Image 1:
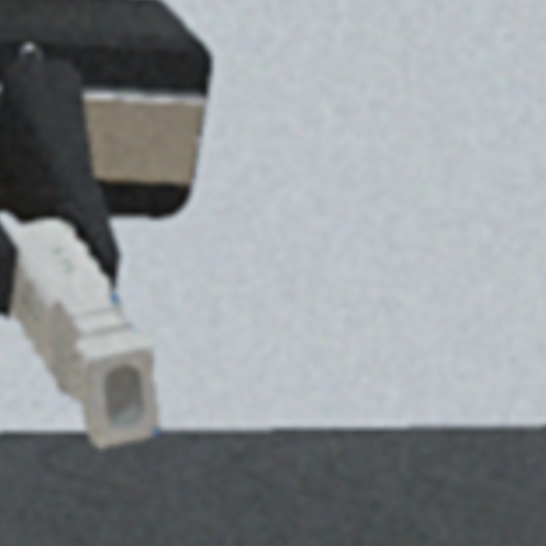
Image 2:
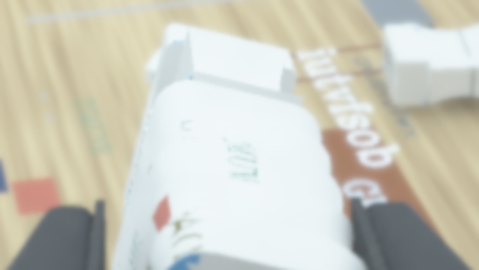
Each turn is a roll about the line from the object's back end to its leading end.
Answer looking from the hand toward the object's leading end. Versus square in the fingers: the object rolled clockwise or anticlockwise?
clockwise

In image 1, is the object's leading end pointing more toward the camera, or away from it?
toward

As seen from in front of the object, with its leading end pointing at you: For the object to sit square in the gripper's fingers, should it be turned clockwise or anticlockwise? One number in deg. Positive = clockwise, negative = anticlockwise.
+15

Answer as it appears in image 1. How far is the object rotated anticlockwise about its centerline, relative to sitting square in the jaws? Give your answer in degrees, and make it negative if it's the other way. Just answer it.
+15
